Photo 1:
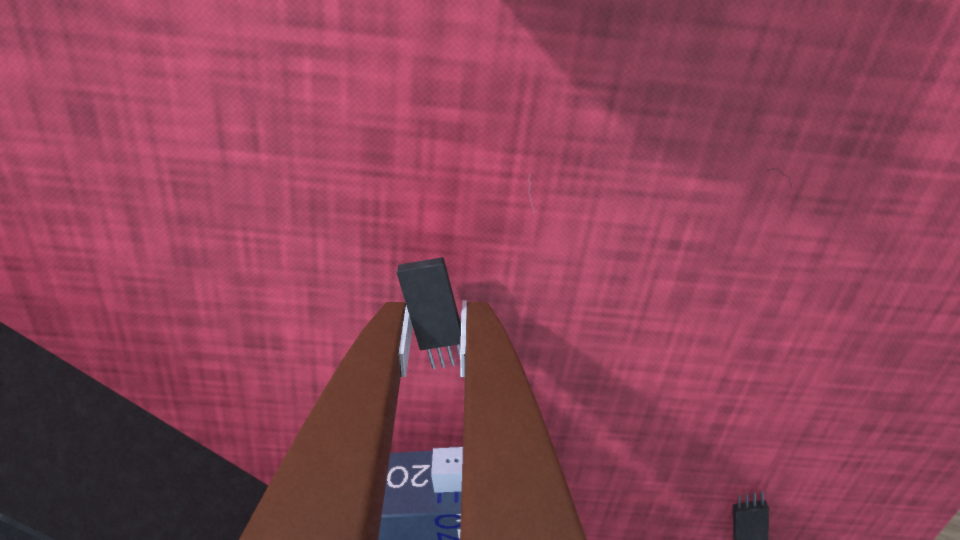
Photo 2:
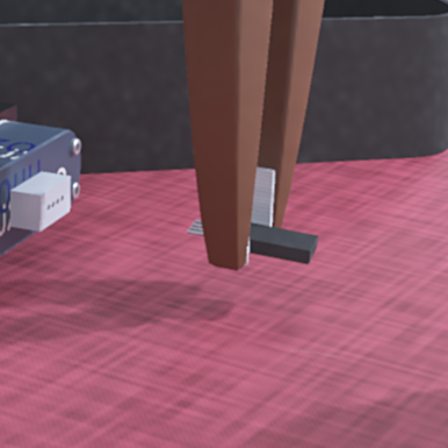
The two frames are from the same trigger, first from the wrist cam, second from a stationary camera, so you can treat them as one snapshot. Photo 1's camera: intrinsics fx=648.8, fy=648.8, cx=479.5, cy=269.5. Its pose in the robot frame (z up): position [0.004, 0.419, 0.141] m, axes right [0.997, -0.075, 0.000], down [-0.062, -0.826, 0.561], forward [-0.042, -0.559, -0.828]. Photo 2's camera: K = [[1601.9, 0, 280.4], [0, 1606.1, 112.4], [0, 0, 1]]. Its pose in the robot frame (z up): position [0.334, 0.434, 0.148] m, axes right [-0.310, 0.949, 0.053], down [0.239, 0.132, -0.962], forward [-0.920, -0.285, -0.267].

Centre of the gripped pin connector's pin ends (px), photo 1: (448, 365)
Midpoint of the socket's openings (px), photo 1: (461, 459)
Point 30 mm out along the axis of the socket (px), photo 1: (451, 384)
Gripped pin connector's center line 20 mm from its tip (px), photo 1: (430, 301)
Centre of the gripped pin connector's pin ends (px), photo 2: (191, 226)
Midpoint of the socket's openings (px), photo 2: (55, 203)
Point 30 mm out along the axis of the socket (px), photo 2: (167, 221)
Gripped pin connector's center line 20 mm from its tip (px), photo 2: (271, 241)
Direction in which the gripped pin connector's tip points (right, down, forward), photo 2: [-0.97, -0.18, 0.15]
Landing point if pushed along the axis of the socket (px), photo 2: (55, 204)
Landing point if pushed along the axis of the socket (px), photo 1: (461, 459)
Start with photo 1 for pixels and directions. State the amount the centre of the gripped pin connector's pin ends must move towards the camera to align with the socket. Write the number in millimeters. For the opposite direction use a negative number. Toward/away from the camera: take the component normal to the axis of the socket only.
+0.2
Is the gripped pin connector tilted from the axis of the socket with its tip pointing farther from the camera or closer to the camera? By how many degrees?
5.3° closer
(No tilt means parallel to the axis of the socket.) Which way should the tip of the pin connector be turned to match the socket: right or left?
Left
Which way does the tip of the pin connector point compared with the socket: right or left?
Right
